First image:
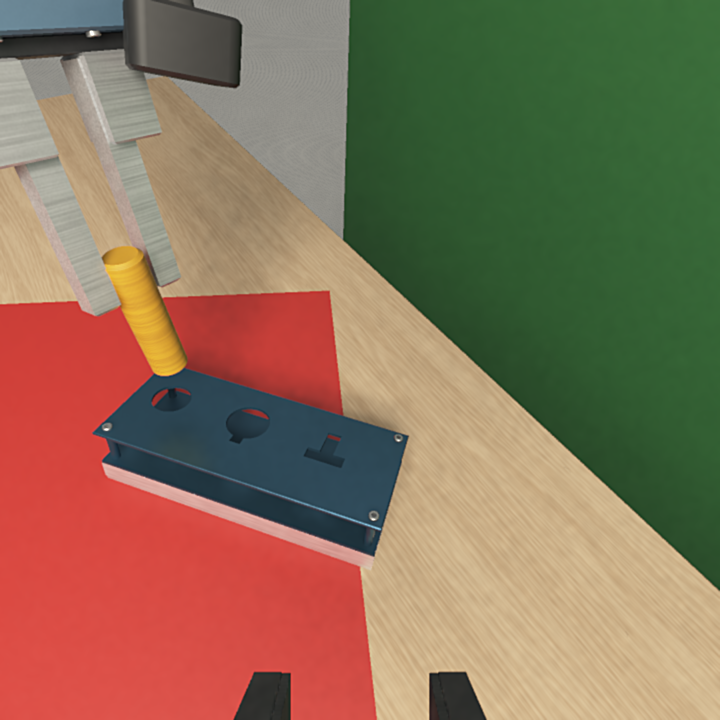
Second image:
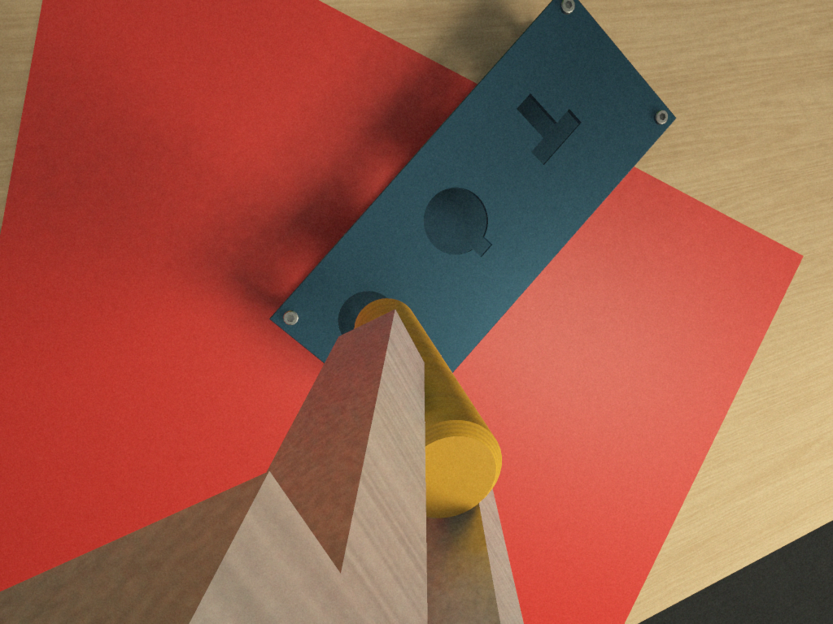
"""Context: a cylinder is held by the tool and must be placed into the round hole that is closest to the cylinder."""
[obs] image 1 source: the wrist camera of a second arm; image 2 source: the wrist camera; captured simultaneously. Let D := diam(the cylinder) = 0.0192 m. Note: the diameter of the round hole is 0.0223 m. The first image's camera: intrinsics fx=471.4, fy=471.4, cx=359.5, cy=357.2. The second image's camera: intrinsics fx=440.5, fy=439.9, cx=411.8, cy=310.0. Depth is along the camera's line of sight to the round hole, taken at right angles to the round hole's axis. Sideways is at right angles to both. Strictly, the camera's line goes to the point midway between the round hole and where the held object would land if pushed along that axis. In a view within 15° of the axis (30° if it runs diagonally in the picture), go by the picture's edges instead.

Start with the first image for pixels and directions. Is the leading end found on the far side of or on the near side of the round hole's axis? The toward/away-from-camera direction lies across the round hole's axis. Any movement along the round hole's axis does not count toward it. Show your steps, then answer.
Leading end at (170, 365), round hole at (171, 398)
Gap along the axis ≈ 27.9 mm
Pushed straight in, it lands at (176, 401)
Its miss has a component of 3.8 px to the near side
Scale that way ≈ 1.14 px/mm
Offset = 3.8 / 1.14 = 3.3 mm
Answer: Near side

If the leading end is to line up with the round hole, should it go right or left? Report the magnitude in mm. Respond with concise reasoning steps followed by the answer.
Leading end at (170, 365), round hole at (171, 398)
Gap along the axis ≈ 27.9 mm
Pushed straight in, it lands at (176, 401)
Its miss has a component of 4.5 px right
Scale that way ≈ 1.82 px/mm
Offset = 4.5 / 1.82 = 2.5 mm
Answer: Left, 2.5 mm

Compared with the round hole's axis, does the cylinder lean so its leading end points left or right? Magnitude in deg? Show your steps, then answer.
Leading end at (170, 365)
50 mm back along its center line: (137, 293)
If it were straight, that would be at (157, 286)
The difference has a component of 21.2 px left
At about 2.24 px/mm, that's 21.2 / 2.24 = 9.5 mm
Its rear end leans asin(9.5 / 50) = 11° that way, so its leading end points right
Answer: Right, 11°

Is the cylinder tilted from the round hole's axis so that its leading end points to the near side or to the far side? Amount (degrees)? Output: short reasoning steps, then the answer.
Leading end at (170, 365)
50 mm back along its center line: (137, 293)
If it were straight, that would be at (157, 286)
The difference has a component of 2.9 px to the near side
At about 1.06 px/mm, that's 2.9 / 1.06 = 2.7 mm
Its rear end leans asin(2.7 / 50) = 3° that way, so its leading end points to the far side
Answer: Far side, 3°

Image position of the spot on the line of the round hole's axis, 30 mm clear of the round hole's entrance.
(165, 359)

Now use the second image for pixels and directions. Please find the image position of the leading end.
(384, 326)

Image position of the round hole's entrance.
(368, 320)

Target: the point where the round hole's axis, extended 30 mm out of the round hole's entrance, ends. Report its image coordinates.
(374, 335)

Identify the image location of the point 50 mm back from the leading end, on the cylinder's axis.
(420, 409)

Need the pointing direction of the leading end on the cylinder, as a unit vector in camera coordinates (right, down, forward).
[-0.20, -0.31, 0.93]

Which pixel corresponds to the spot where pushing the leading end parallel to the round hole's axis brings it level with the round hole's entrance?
(377, 314)
